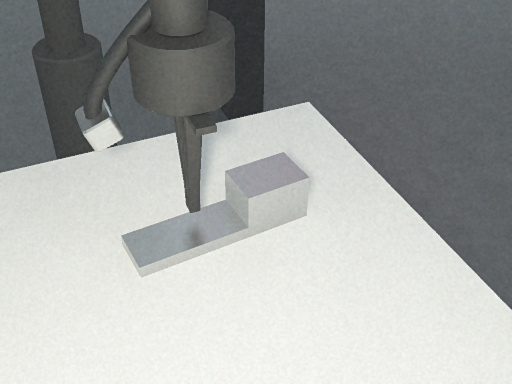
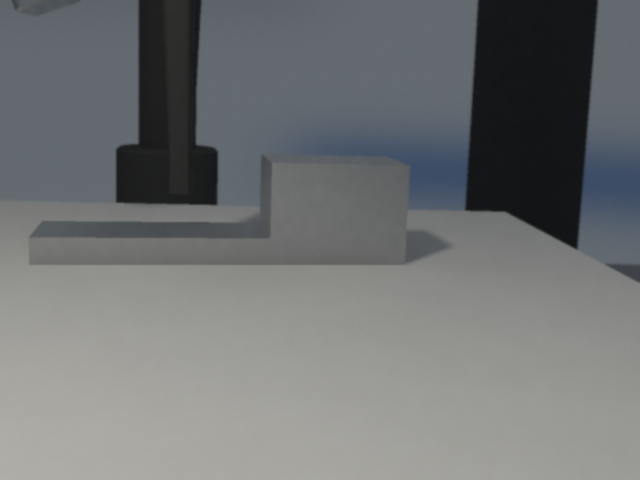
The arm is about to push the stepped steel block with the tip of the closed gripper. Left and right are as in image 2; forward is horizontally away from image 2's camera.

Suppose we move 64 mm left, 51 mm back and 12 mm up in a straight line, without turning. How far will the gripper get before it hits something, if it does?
All the way
